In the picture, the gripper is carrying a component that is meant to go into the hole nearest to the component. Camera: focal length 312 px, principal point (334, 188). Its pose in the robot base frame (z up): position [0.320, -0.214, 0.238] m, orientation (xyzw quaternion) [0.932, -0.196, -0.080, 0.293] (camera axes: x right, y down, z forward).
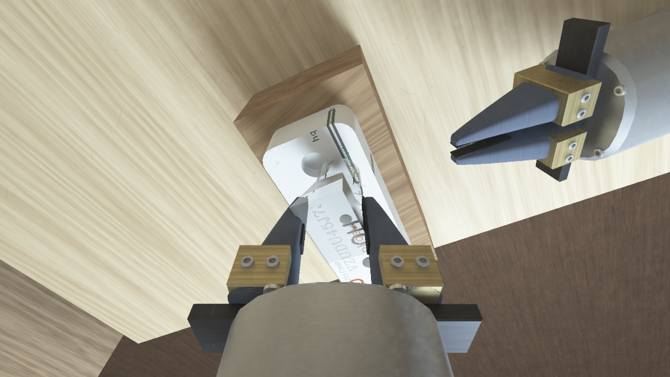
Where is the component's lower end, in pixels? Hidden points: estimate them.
(341, 167)
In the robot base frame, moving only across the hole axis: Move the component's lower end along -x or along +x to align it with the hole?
-x
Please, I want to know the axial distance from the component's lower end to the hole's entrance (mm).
3
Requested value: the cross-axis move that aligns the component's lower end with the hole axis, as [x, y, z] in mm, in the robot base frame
[-13.9, 5.7, 0.0]
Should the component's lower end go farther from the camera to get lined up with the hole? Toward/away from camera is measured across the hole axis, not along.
Yes
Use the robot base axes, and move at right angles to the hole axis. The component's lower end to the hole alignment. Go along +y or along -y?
+y
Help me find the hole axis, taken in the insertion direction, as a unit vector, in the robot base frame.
[0.00, 0.00, -1.00]
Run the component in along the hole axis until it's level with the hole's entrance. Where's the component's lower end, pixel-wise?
(341, 164)
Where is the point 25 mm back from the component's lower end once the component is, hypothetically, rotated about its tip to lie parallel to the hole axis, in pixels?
(340, 193)
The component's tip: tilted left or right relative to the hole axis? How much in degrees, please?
2° right
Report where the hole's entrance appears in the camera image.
(315, 165)
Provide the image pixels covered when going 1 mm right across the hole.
1.7
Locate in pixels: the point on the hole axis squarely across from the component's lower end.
(314, 167)
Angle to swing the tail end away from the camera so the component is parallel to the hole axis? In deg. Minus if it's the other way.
0
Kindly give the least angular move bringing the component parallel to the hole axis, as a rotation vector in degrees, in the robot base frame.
[1, 2, 0]
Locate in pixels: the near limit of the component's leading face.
(342, 158)
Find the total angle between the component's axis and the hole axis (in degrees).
2
